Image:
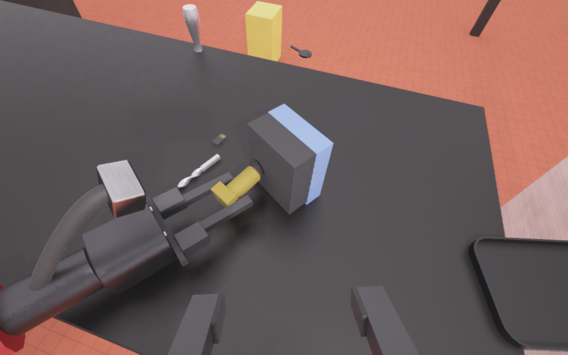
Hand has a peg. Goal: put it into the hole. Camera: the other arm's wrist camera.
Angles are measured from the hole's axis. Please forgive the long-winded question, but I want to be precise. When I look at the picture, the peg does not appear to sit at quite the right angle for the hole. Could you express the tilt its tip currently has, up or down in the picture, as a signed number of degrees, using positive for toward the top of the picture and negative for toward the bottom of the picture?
+10°
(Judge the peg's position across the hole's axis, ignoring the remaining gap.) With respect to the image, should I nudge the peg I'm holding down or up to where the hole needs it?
up
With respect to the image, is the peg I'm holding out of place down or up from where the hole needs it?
down
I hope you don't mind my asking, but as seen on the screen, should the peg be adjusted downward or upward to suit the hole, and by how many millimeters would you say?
Upward, 2.3 mm
